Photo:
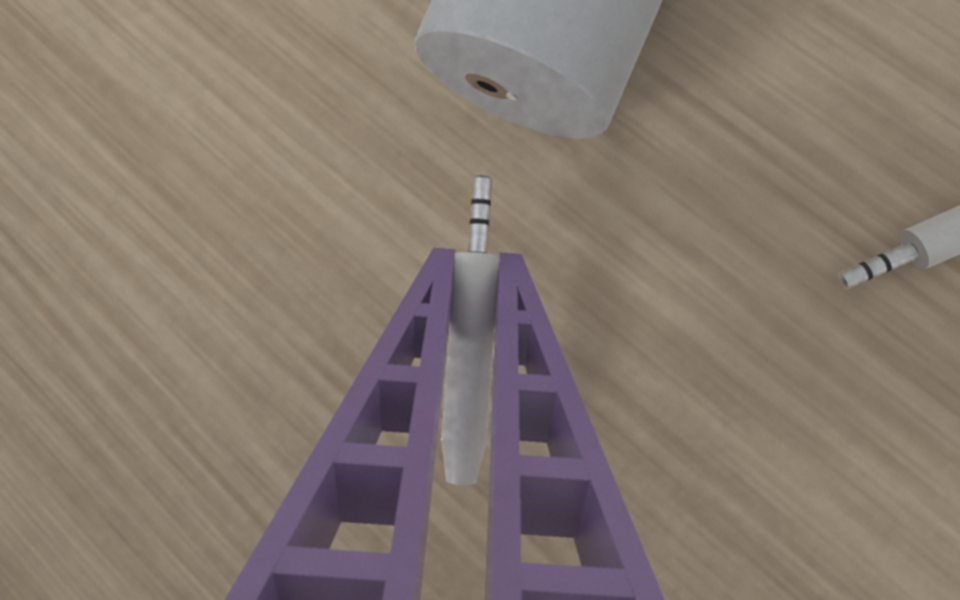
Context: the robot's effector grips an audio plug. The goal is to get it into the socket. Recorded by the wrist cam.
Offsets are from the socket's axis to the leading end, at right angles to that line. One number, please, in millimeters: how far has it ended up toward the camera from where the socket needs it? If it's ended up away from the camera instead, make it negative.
+1.5 mm
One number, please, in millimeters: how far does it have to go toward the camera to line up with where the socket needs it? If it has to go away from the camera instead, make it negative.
-1.5 mm
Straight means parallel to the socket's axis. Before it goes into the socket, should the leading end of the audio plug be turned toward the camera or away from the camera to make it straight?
toward
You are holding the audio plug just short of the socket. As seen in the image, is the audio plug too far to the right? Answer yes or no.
Yes
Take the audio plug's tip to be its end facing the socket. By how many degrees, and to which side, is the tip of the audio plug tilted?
19° to the left
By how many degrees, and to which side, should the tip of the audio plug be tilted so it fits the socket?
19° to the right
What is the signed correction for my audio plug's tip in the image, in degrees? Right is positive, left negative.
19°
